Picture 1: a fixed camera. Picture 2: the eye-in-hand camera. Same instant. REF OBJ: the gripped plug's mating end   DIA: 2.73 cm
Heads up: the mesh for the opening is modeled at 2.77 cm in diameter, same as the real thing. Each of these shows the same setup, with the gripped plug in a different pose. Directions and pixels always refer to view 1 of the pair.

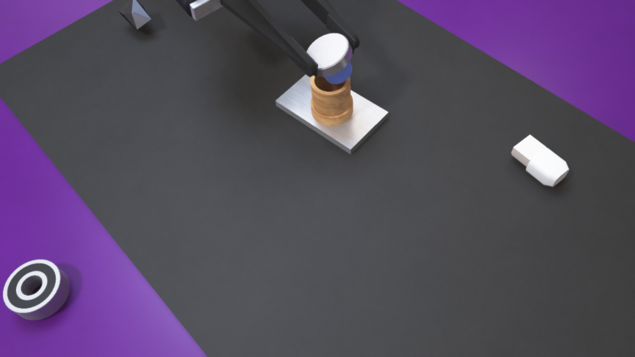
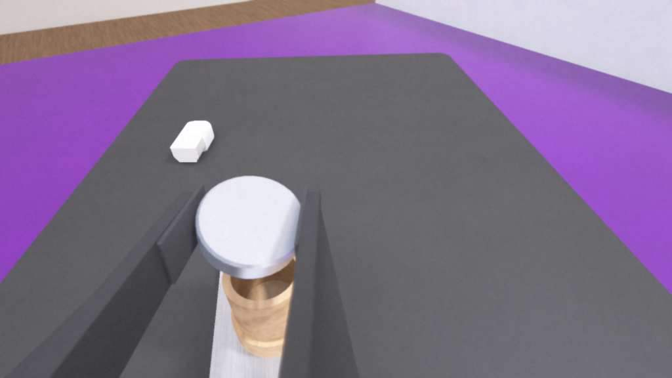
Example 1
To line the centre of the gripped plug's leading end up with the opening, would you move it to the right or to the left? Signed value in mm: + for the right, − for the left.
-8
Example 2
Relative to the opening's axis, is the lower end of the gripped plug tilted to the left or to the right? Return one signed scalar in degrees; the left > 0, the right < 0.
-20.0
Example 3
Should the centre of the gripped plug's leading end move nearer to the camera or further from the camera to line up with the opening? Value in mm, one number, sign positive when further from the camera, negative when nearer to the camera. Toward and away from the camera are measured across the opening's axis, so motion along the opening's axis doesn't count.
0
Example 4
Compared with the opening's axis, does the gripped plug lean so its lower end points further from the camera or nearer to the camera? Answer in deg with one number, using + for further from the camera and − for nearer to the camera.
+0.6
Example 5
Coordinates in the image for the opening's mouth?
[330, 79]
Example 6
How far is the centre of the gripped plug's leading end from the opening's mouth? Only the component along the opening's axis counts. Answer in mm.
7 mm

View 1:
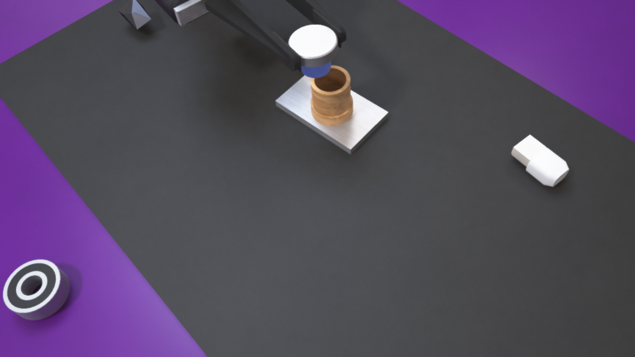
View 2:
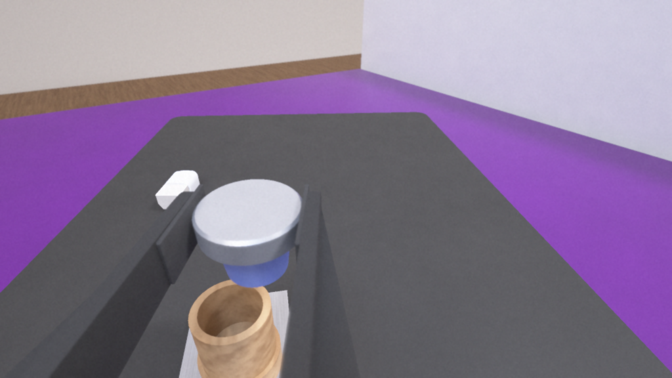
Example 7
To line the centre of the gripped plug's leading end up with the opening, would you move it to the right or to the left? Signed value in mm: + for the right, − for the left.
+11
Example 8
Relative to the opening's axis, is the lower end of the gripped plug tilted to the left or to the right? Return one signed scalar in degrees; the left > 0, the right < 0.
-1.6
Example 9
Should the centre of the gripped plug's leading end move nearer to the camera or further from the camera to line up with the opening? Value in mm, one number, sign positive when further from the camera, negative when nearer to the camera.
+9
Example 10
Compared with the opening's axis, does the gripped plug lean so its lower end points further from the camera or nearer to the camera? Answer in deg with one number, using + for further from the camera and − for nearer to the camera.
-1.2
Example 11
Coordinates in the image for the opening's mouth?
[330, 79]
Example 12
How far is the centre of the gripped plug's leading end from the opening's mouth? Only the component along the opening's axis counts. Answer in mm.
25 mm

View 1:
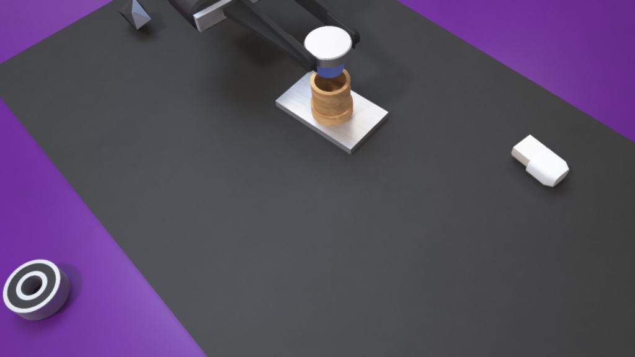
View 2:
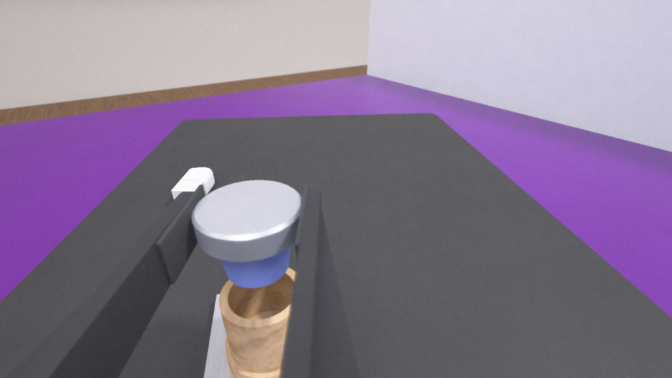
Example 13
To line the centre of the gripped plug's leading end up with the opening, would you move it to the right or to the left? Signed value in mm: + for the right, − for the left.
0
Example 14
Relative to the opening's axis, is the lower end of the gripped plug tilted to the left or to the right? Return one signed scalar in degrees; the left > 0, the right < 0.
+0.1
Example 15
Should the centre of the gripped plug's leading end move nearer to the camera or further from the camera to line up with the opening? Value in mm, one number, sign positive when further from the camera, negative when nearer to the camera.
0
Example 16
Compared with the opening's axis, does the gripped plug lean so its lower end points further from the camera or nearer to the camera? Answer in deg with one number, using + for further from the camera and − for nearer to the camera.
+0.1
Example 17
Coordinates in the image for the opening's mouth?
[330, 79]
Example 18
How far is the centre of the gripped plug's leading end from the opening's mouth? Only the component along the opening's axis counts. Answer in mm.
15 mm

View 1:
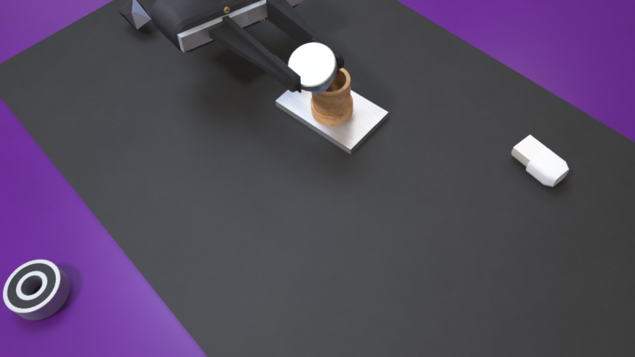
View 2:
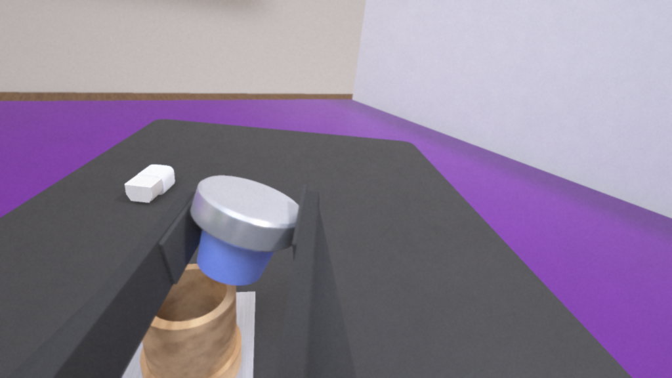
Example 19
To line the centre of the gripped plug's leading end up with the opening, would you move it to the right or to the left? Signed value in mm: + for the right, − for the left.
+11
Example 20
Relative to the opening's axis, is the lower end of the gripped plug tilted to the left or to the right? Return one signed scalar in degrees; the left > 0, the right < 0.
-7.3
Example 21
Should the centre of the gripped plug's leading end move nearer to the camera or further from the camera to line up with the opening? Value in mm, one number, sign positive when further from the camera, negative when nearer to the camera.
+11
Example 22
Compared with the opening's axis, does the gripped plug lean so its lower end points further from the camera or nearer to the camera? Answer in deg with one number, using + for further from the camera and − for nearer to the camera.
+17.1
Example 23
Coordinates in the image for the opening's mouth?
[330, 79]
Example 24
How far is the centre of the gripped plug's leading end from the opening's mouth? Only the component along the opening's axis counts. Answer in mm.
13 mm

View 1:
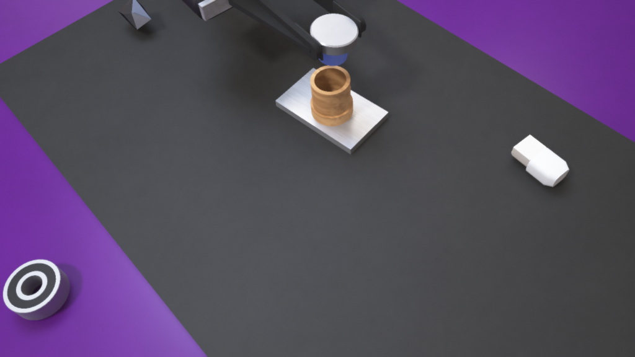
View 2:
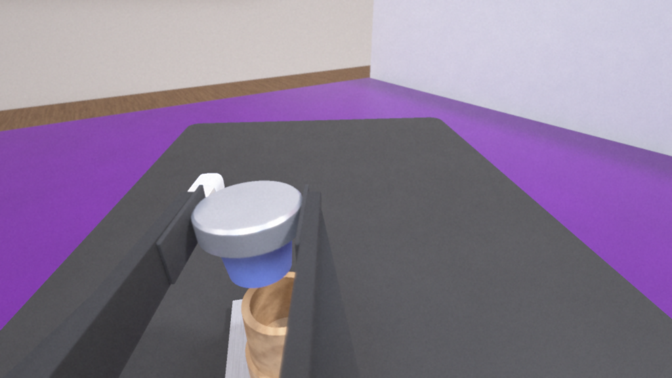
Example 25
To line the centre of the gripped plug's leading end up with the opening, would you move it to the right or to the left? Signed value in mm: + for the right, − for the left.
-3
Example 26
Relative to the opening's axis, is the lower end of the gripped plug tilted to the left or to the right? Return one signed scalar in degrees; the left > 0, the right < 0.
+5.1
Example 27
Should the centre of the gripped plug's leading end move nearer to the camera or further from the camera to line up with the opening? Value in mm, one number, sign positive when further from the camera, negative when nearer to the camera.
-6
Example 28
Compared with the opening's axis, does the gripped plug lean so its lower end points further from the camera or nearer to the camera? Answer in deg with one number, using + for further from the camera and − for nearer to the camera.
+0.8
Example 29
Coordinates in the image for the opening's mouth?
[330, 79]
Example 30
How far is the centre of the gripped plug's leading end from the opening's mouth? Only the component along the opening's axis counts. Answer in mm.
22 mm

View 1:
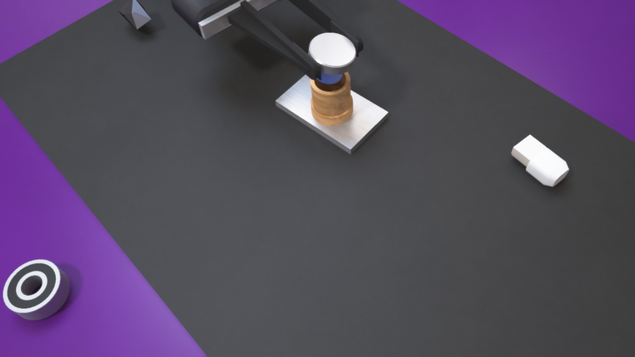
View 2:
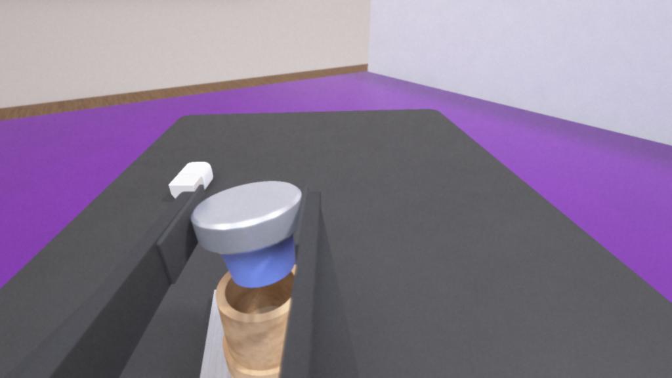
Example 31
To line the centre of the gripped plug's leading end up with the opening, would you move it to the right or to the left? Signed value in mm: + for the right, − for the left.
+2
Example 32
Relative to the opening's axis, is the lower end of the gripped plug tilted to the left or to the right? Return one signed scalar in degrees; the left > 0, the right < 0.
+10.8
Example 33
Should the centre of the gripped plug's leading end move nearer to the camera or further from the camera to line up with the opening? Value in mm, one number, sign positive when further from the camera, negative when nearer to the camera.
+1
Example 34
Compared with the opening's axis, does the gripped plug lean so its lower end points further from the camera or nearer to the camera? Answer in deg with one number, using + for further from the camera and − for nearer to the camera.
+2.1
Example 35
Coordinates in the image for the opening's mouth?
[330, 79]
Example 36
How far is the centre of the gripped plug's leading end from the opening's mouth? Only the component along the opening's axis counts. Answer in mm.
9 mm
